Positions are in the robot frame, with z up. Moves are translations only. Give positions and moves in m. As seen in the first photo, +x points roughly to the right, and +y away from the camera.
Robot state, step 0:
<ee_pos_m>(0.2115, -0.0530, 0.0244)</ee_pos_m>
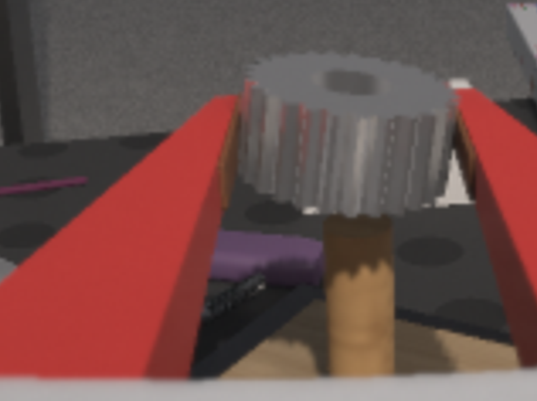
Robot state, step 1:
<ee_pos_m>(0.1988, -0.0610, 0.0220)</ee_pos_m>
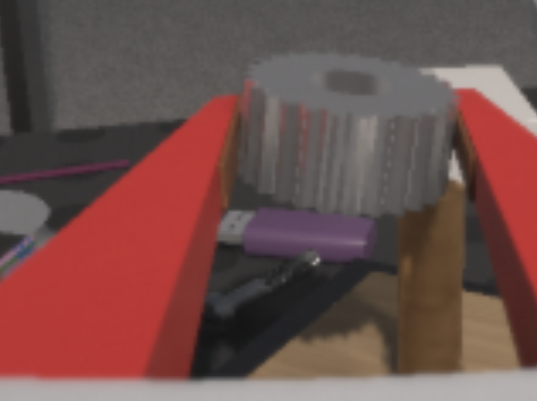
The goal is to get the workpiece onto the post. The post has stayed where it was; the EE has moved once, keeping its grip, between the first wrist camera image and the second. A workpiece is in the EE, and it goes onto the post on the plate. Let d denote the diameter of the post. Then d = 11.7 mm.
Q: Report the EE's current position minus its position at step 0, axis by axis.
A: (-0.0127, -0.0080, -0.0024)
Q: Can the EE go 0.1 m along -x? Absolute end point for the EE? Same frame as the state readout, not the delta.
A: (0.0988, -0.0610, 0.0220)
